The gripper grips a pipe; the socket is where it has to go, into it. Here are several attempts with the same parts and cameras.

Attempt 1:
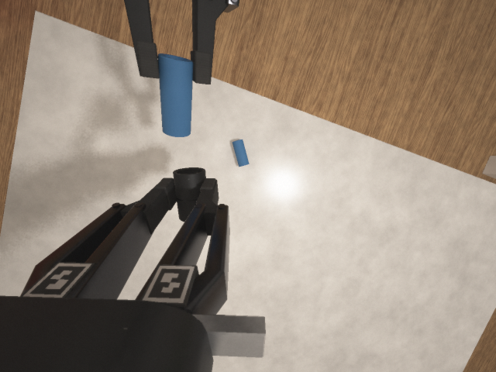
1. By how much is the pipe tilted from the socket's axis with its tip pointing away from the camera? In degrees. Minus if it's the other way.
23
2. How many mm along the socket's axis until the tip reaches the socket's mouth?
33 mm

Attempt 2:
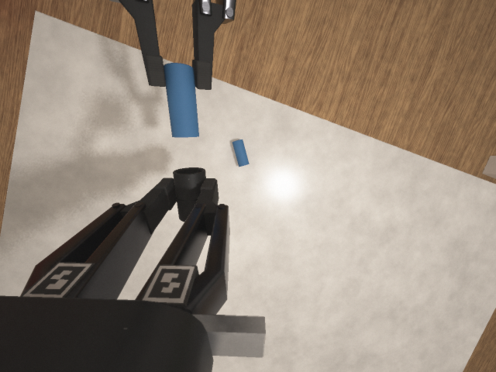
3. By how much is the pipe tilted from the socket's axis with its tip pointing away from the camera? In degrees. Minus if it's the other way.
0
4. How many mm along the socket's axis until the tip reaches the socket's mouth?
28 mm

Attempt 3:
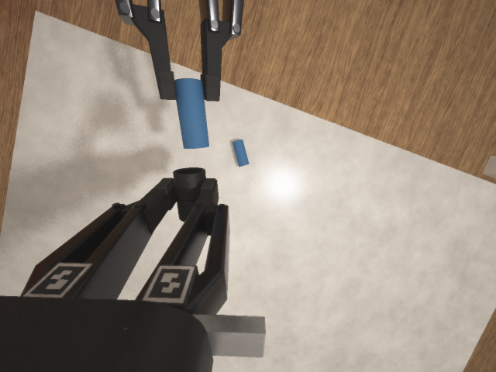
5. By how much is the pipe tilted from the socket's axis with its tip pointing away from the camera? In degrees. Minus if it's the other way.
0
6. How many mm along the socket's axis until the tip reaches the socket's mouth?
20 mm

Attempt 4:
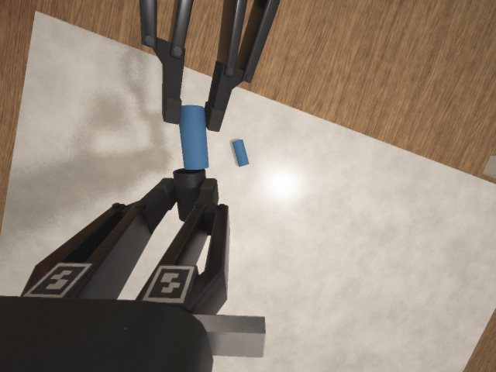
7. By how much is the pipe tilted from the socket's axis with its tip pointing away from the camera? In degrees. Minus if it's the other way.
-3
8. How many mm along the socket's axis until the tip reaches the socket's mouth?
2 mm

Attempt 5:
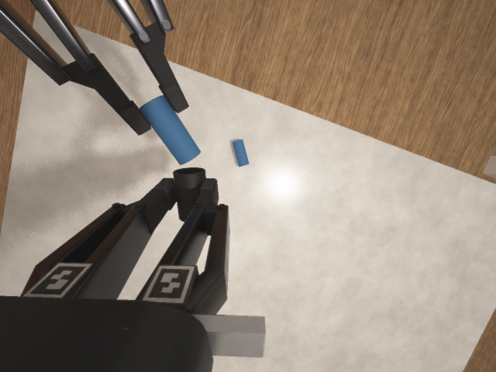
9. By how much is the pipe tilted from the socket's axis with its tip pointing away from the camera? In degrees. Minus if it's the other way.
4
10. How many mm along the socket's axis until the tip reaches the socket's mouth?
11 mm
